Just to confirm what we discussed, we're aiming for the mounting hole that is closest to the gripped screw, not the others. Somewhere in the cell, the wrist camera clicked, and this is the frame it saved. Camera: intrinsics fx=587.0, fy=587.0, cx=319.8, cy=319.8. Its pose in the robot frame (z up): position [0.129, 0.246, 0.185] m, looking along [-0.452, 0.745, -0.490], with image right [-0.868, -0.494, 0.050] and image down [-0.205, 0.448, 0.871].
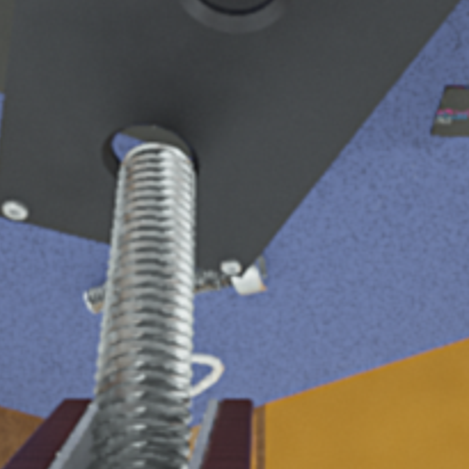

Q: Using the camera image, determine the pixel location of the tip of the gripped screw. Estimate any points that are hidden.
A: (158, 170)
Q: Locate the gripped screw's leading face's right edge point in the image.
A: (191, 175)
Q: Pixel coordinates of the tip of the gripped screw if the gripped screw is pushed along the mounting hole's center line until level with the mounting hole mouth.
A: (158, 166)
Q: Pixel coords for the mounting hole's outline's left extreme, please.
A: (110, 154)
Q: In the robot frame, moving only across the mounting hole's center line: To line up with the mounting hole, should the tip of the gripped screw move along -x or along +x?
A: +x
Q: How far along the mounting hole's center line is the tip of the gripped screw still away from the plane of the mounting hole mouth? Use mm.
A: 1.1 mm
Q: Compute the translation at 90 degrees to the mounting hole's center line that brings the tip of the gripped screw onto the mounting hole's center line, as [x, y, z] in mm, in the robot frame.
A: [1.9, -0.7, 0.0]
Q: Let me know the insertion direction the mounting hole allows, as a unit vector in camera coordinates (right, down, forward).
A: [-0.05, -0.87, 0.49]
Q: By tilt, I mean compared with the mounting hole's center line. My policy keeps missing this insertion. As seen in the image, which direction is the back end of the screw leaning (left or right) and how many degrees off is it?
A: Right, 2 degrees
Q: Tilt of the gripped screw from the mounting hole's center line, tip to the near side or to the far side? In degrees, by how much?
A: 7° to the far side
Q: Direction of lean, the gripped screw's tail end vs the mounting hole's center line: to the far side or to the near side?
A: Near side
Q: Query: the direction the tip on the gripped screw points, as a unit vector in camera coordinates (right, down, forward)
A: [-0.12, -0.81, 0.58]
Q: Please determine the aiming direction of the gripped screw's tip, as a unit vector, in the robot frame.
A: [0.00, 0.13, -0.99]
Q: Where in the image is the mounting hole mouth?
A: (151, 161)
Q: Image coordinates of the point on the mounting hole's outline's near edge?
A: (154, 133)
